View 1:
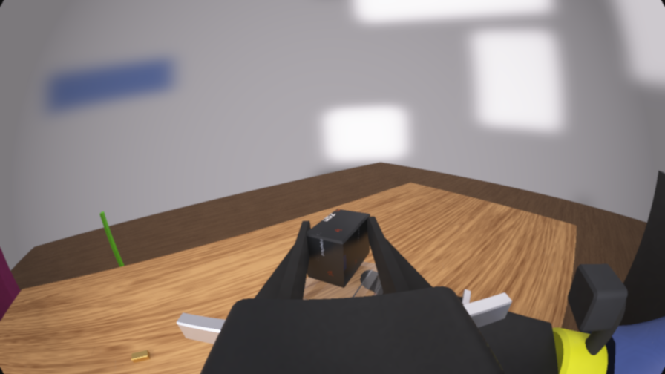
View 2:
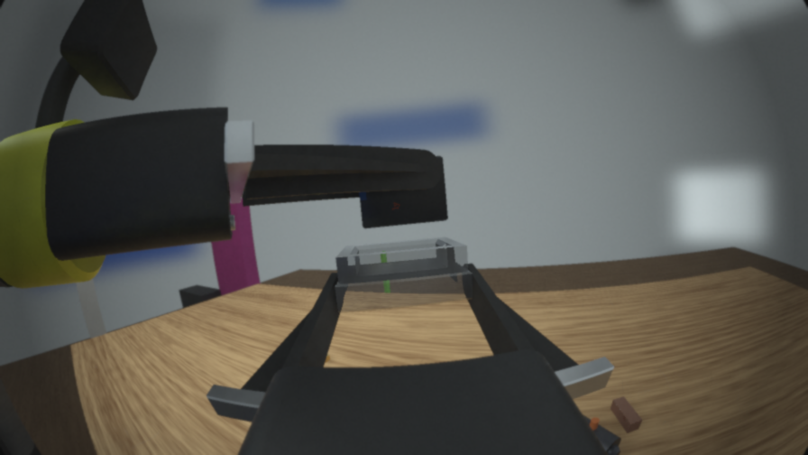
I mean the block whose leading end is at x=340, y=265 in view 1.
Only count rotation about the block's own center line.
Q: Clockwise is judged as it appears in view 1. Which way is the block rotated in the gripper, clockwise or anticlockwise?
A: Clockwise
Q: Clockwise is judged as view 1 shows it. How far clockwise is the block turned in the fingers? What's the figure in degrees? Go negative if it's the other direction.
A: +28
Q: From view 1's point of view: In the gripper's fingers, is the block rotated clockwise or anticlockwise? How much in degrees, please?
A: 28° clockwise
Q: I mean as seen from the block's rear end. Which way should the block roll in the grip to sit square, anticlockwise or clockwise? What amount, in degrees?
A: 28° anticlockwise
